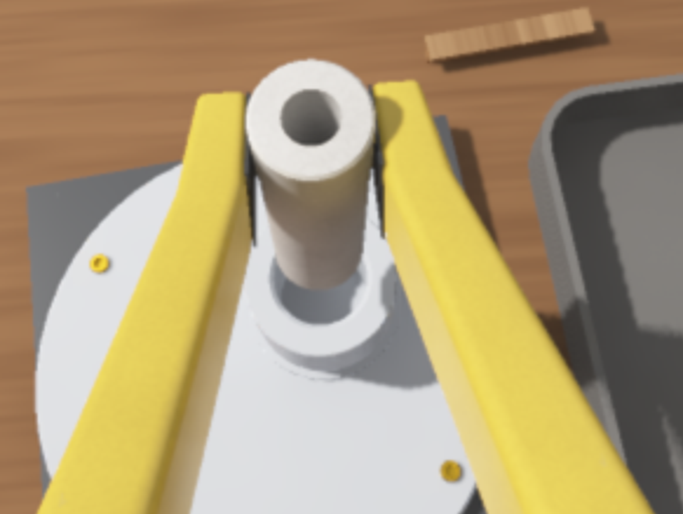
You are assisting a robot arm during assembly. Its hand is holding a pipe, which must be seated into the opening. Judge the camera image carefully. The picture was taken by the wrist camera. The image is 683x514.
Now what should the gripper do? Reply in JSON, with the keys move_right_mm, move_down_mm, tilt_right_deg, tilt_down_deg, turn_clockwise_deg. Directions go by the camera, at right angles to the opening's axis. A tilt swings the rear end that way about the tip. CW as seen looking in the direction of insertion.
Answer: {"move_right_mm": -0.8, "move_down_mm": 0.4, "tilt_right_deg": -1, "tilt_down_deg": 0, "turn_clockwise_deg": 0}
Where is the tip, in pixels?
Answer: (319, 245)
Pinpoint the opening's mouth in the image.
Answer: (320, 276)
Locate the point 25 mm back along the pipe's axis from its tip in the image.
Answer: (317, 214)
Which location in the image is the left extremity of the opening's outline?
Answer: (273, 277)
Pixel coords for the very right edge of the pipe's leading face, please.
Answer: (363, 245)
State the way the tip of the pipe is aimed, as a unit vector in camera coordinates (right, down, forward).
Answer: [0.01, 0.41, 0.91]
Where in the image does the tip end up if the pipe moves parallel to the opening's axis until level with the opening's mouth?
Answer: (323, 275)
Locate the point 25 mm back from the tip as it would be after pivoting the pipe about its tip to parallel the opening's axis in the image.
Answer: (314, 215)
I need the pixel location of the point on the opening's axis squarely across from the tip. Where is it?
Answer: (315, 247)
